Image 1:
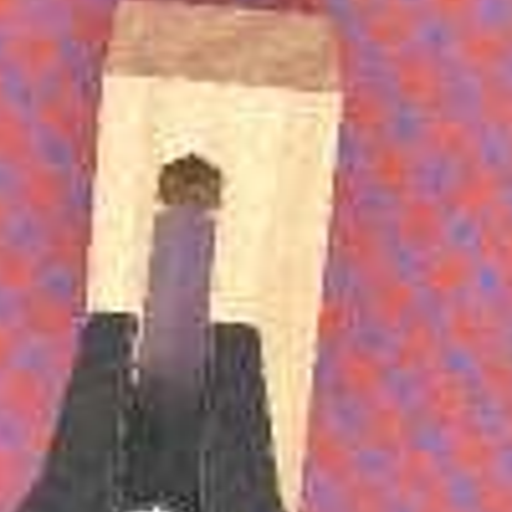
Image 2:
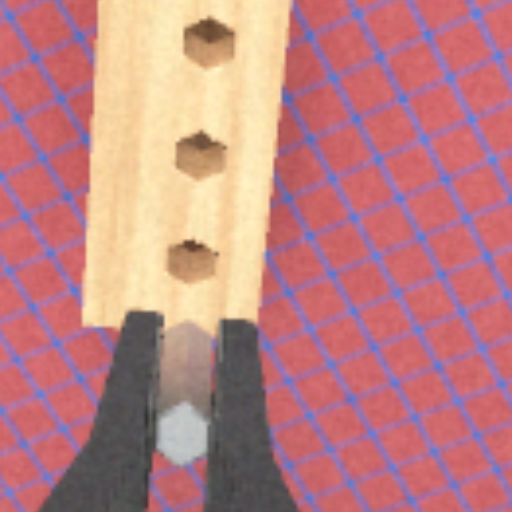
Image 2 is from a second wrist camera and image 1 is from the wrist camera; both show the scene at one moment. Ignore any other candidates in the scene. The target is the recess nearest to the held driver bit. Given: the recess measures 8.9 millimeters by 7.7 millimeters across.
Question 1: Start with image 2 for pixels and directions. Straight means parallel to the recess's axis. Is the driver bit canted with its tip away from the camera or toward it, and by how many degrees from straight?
Tip away from the camera, 21.6°

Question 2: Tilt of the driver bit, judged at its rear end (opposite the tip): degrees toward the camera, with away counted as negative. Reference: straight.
21.6°

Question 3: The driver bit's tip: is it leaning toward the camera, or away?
away

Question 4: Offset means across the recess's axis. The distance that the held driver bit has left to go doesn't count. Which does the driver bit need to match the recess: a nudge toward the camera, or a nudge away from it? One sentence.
It needs a nudge toward the camera.

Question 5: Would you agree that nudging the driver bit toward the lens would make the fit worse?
No

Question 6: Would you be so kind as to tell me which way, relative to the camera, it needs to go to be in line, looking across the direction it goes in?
Toward the camera
